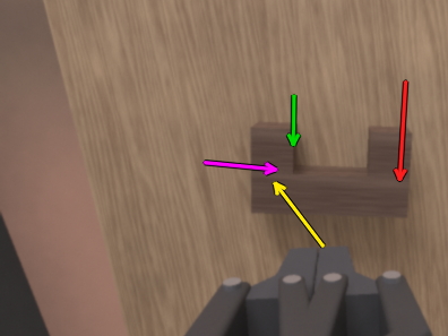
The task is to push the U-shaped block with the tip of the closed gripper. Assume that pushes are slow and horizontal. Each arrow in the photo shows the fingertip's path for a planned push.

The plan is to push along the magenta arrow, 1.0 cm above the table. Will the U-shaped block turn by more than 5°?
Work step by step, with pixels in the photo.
The push goes from [205, 162] to [275, 169].
In the photo, it goes mostly right.
The center of mass is at [331, 175].
The push's line passes through the center of mass.
Pushing right, through the center of mass, slides it with almost no turn.
Answer: No
